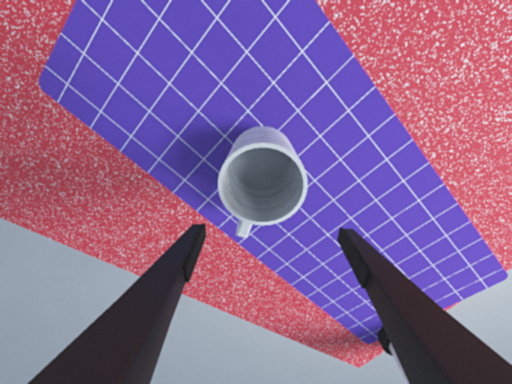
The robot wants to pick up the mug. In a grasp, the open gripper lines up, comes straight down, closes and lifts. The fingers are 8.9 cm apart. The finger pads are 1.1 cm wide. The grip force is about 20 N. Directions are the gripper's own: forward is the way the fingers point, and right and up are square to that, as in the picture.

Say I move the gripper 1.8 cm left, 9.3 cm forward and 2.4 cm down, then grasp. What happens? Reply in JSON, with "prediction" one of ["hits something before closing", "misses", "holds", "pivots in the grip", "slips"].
{"prediction": "holds"}
